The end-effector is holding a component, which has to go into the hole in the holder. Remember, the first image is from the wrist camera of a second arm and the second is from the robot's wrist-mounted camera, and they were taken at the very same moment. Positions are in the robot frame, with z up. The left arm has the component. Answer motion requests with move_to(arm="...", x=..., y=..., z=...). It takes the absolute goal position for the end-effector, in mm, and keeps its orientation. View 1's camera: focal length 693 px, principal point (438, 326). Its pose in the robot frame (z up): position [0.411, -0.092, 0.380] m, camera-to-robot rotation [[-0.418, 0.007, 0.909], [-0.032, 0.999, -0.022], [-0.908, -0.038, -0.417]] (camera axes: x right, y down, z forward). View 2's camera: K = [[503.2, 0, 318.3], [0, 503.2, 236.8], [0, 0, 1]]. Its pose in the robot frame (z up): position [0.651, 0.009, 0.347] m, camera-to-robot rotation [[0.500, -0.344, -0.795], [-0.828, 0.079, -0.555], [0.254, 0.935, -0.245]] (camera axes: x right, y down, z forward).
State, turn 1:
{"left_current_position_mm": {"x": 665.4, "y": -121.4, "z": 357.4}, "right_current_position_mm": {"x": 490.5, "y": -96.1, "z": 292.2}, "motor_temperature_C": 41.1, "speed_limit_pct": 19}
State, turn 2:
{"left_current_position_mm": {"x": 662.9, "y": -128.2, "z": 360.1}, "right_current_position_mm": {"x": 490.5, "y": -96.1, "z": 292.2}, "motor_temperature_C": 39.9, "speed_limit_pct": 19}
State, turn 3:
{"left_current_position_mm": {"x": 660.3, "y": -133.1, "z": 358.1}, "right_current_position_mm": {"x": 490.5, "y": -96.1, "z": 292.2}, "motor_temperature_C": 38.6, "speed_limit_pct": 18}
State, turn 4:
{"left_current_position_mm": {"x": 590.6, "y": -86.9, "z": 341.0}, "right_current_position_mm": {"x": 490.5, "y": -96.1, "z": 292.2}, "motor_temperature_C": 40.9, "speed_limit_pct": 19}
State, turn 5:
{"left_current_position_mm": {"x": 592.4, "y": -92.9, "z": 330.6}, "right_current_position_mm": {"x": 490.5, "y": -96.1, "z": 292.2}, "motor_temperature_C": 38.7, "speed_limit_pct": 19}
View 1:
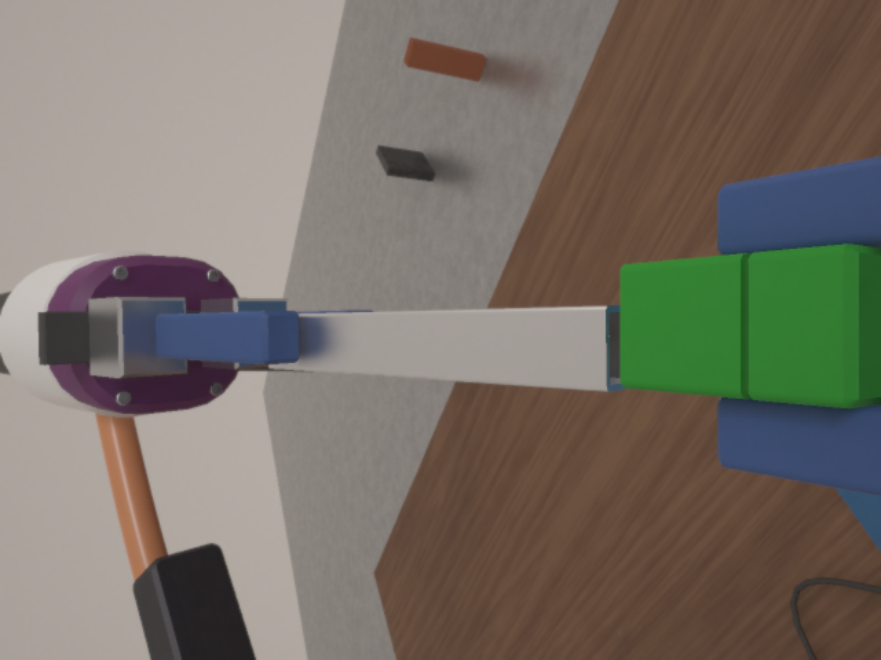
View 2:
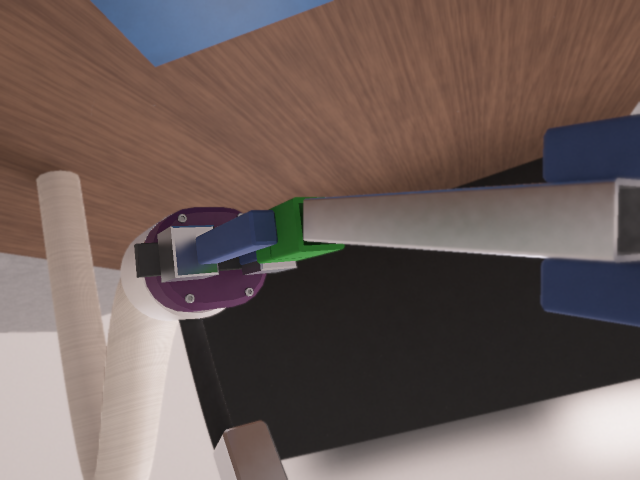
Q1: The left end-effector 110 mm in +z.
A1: move_to(arm="left", x=592.4, y=-92.9, z=440.6)
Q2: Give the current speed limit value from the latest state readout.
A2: 19%
